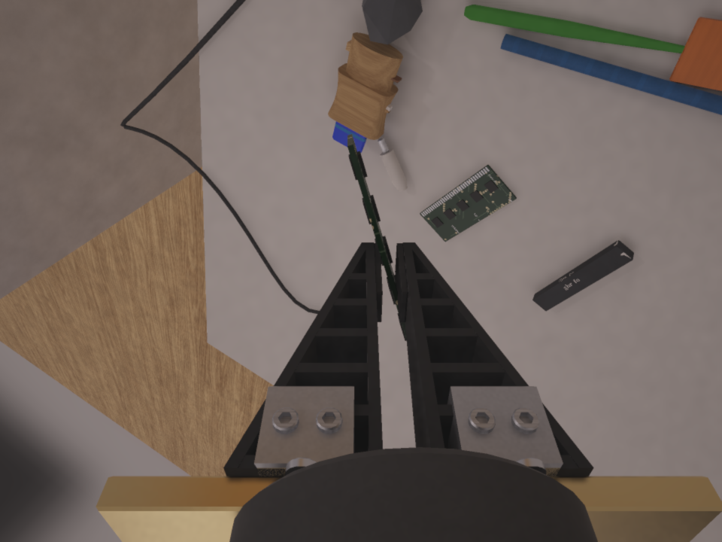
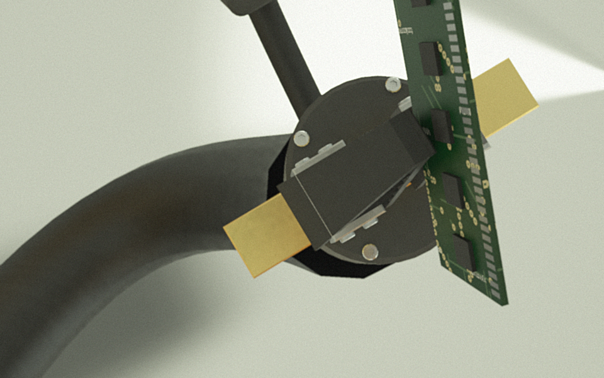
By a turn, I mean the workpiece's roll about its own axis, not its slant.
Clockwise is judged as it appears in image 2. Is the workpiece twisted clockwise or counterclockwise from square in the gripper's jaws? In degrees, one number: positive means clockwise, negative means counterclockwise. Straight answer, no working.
+17
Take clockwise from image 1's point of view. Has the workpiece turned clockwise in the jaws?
No
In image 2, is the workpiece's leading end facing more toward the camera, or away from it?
Toward
